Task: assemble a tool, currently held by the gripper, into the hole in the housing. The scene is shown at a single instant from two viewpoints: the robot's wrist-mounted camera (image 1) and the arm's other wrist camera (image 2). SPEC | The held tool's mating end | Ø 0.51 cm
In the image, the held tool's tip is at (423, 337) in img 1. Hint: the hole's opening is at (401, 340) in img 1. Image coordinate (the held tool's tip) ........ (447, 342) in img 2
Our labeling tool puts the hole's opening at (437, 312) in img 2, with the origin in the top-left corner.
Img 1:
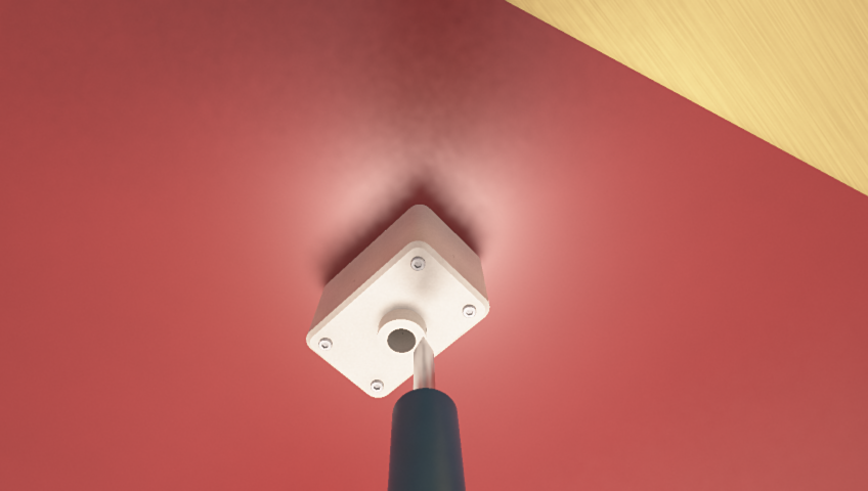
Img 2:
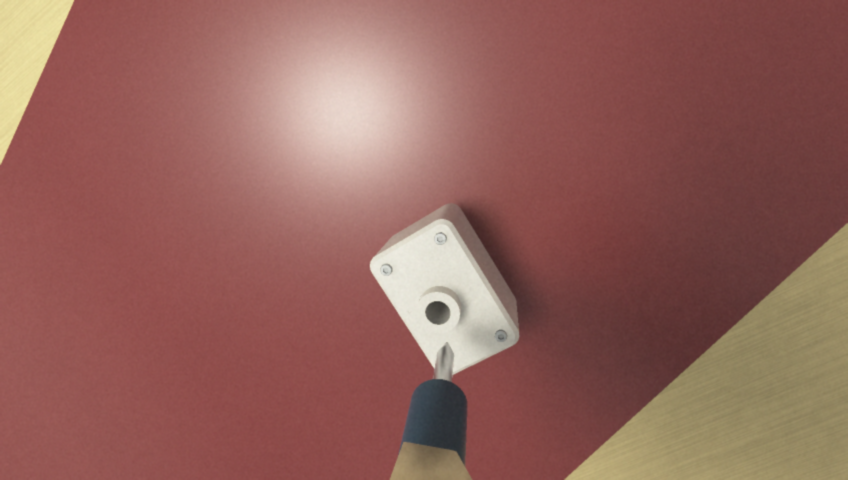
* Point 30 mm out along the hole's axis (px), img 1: (395, 413)
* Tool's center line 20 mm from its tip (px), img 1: (424, 382)
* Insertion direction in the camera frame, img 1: [-0.01, -0.41, 0.91]
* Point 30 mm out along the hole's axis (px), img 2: (423, 357)
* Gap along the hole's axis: 0.62 cm
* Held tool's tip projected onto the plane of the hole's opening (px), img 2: (449, 334)
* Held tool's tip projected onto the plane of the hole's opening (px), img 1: (423, 325)
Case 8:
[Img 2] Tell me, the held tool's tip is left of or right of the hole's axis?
Right
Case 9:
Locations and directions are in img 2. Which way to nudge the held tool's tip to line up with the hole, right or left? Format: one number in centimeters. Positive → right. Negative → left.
-0.52
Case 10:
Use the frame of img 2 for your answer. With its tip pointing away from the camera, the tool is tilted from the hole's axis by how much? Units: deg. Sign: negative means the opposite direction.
-1
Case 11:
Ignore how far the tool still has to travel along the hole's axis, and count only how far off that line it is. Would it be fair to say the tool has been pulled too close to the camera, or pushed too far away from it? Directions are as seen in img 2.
pushed
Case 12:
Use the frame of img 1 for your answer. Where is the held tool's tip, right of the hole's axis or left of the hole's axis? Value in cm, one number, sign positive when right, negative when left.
0.59
